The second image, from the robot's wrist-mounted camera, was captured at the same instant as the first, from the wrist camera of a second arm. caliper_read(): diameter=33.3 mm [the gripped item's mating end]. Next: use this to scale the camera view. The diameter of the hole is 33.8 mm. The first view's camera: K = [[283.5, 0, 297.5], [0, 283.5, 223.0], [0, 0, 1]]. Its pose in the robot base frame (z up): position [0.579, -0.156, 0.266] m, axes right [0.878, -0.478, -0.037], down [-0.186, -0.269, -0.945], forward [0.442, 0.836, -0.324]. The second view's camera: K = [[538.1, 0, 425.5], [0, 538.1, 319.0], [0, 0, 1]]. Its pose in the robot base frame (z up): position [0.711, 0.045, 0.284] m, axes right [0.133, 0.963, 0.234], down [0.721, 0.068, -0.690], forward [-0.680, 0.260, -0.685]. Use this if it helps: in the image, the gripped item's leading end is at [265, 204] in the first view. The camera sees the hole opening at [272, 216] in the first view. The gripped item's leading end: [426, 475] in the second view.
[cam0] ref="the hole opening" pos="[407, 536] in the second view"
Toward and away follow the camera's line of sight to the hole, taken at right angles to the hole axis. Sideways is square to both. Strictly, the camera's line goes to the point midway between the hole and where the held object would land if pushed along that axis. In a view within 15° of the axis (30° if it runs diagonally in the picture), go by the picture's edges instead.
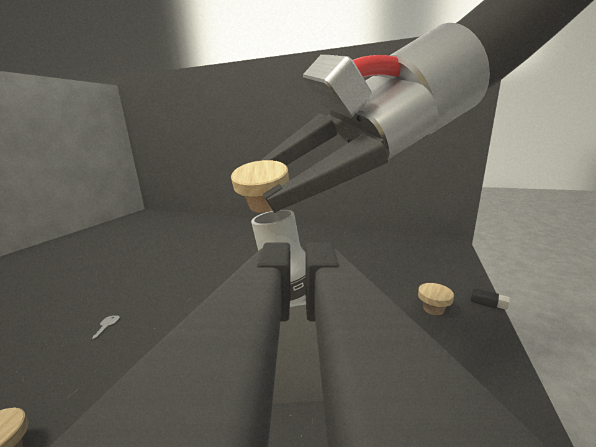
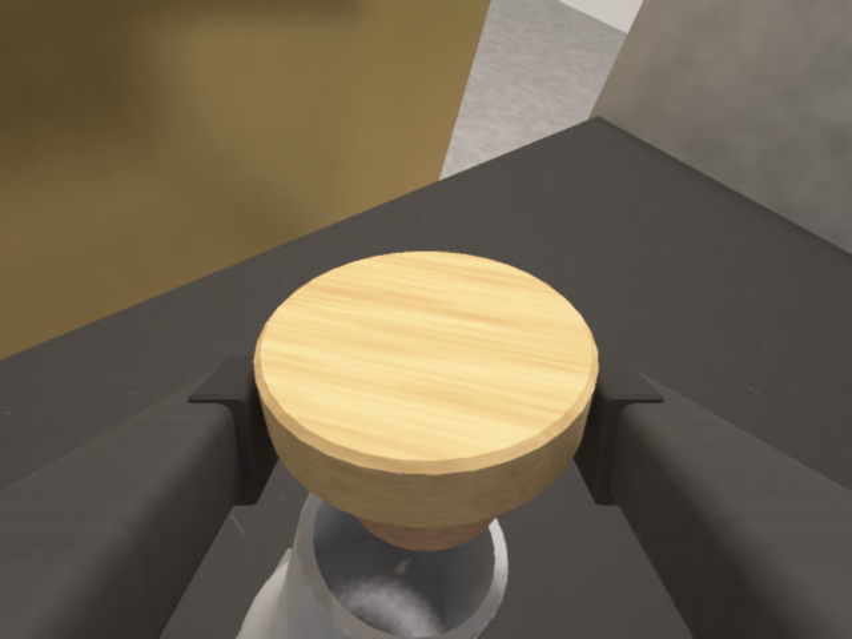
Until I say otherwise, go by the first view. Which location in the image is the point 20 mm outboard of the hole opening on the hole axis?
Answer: [268, 195]
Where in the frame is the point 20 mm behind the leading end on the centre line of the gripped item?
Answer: [261, 183]
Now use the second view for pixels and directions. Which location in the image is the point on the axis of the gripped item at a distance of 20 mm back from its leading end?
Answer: [426, 391]
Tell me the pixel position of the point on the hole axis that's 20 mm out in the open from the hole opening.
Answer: [438, 470]
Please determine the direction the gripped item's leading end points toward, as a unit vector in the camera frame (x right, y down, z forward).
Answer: [0.00, 0.80, 0.59]
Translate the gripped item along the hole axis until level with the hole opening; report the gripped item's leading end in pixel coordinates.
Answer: [407, 516]
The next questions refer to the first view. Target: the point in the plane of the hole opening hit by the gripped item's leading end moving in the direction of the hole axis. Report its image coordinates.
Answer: [268, 217]
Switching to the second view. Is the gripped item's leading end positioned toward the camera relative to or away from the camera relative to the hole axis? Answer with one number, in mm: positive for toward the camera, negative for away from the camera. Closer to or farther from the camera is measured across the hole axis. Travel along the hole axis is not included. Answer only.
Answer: -3.9
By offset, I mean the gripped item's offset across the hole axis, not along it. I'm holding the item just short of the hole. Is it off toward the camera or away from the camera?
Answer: It's off away from the camera.
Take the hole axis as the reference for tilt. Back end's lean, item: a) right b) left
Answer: b
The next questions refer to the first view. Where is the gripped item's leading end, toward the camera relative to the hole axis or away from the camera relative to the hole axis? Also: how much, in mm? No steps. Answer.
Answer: 0.8 mm toward
